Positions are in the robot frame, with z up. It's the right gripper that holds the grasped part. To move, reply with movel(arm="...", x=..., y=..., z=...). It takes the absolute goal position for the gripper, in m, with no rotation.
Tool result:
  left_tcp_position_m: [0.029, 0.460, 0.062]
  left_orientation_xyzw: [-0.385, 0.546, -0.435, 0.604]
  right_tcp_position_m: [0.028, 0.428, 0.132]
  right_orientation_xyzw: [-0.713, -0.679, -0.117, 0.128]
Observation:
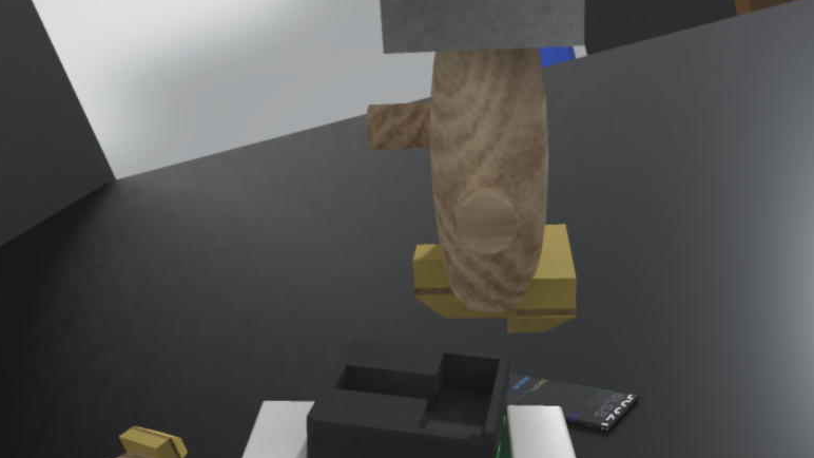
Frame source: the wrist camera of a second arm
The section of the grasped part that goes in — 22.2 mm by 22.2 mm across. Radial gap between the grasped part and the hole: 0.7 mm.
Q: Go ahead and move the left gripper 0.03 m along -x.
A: movel(arm="left", x=-0.001, y=0.460, z=0.062)
